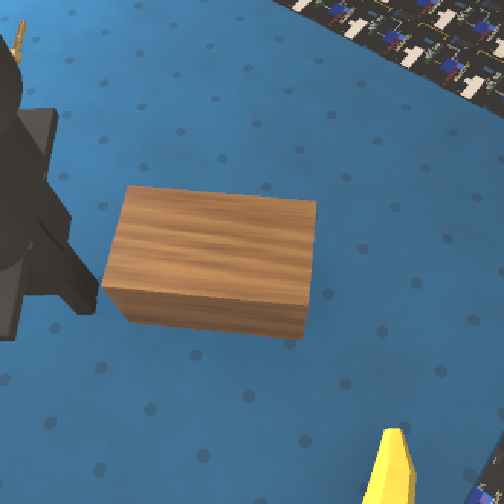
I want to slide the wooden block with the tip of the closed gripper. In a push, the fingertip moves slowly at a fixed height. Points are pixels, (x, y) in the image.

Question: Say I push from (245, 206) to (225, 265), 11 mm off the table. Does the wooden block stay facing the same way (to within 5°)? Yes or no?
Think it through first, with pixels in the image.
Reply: In the image, it goes mostly down.
The center of mass is at (218, 265). Projected to the push's height, it's at (220, 277).
The push's line passes through the center of mass.
Pushing down, through the center of mass, slides it with almost no turn.
Answer: Yes
